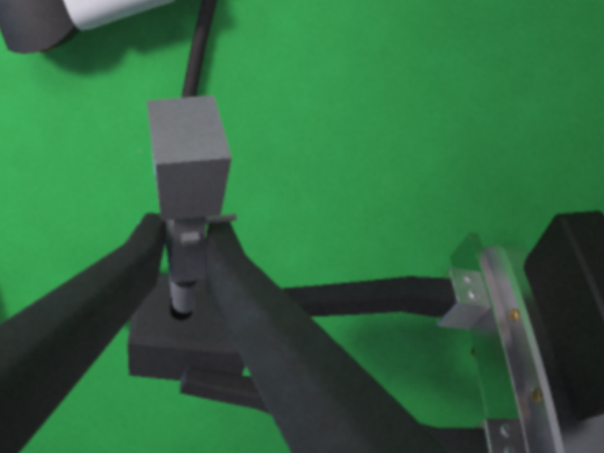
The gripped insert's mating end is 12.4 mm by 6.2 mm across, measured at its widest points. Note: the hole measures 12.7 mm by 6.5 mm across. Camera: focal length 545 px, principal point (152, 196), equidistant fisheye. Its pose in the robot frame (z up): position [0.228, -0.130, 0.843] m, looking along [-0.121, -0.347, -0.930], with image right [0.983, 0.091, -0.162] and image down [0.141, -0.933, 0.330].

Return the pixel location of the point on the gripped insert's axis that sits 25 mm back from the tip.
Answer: (184, 235)

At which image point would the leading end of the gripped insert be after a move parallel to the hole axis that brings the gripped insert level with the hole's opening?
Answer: (180, 316)

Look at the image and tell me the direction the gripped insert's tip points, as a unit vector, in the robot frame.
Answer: [0.04, -0.88, -0.47]

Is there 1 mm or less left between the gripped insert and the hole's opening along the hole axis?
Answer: No

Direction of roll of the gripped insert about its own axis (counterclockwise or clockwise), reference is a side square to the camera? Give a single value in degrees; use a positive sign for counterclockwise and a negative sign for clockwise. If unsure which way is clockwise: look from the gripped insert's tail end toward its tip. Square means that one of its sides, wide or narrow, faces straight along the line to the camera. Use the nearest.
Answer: 9

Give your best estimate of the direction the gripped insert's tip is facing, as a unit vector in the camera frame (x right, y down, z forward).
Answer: [0.03, 0.67, 0.74]

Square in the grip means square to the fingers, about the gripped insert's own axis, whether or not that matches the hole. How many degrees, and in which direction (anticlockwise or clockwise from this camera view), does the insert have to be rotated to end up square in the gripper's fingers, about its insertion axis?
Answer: 12°, clockwise

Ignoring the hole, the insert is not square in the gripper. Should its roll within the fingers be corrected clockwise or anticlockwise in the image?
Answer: Clockwise

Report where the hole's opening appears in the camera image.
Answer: (181, 301)

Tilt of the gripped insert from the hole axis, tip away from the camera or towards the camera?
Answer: Away

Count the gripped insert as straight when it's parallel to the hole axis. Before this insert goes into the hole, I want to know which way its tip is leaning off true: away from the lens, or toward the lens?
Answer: Away from the lens

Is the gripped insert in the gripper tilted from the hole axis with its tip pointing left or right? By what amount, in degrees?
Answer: 2° right

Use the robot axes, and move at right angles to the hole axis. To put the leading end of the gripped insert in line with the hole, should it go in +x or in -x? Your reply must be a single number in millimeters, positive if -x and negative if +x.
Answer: 0

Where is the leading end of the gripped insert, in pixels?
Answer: (183, 293)

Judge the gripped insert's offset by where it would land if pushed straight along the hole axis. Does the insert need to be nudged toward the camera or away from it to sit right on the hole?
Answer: Away from it

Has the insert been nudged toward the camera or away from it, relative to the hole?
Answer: Toward it

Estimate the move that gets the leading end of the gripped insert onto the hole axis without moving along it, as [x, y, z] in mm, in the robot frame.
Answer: [-0.4, 2.0, -4.3]

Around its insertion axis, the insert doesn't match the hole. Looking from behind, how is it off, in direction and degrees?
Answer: Counter-clockwise by 12°

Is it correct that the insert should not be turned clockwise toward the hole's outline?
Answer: No

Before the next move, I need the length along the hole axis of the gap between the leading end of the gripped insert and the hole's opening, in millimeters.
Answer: 11

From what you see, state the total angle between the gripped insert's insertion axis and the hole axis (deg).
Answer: 4
